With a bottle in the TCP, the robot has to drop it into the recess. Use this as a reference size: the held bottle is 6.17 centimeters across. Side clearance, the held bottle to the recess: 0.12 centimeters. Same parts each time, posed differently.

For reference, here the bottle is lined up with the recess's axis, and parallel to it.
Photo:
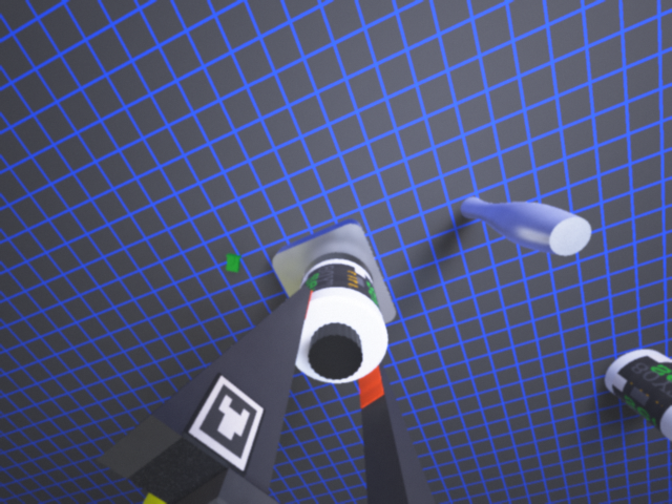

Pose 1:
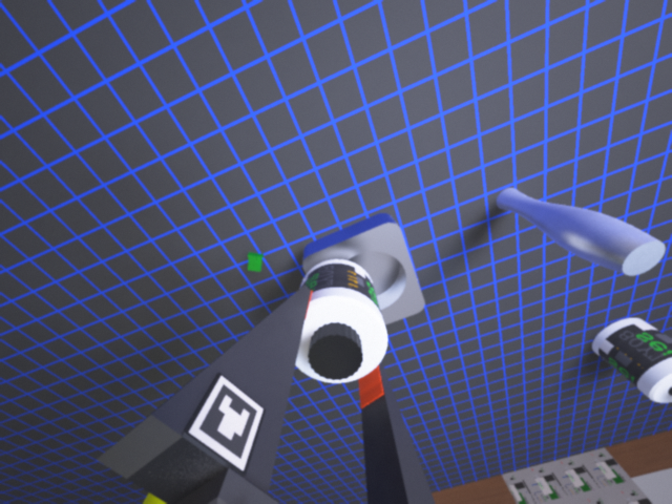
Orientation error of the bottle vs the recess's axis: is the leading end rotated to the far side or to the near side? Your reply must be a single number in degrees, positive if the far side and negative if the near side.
11.6
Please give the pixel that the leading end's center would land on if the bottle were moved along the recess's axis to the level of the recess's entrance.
(336, 288)
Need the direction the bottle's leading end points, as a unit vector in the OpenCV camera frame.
[0.02, -0.31, 0.95]
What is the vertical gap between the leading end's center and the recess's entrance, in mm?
7 mm

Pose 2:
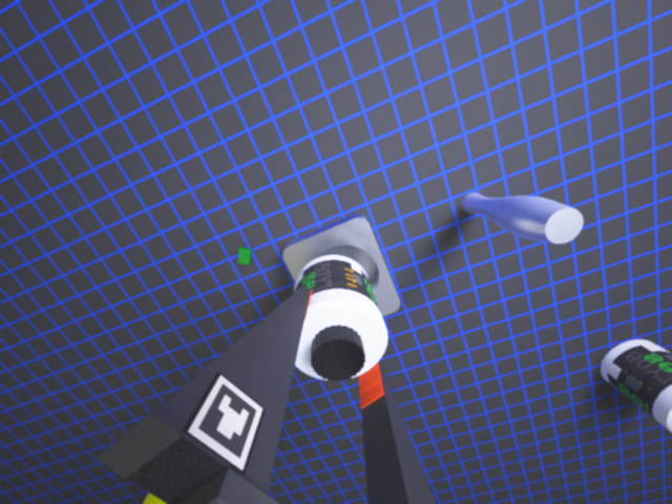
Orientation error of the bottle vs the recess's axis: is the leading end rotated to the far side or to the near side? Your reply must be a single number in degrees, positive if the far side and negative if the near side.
-4.9
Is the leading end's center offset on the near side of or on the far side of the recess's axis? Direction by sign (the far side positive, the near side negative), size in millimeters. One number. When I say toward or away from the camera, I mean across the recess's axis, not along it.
-2
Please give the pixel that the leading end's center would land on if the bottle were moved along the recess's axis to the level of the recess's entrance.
(333, 275)
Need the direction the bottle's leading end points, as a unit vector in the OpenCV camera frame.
[-0.06, -0.39, 0.92]
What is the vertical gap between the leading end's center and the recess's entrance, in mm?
26 mm

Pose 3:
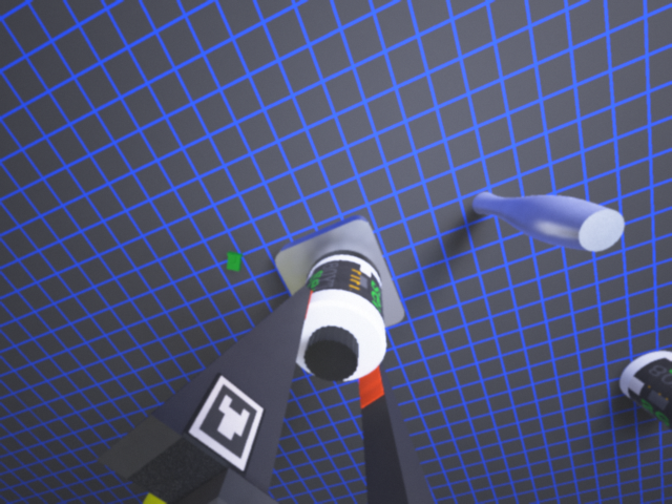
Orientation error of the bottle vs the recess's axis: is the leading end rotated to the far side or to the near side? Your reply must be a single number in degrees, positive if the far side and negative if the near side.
-5.3
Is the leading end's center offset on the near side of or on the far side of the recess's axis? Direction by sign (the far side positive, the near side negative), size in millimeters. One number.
0
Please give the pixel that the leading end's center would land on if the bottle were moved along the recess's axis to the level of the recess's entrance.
(343, 285)
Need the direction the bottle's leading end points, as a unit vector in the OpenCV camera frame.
[0.12, -0.39, 0.91]
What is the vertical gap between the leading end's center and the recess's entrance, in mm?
5 mm
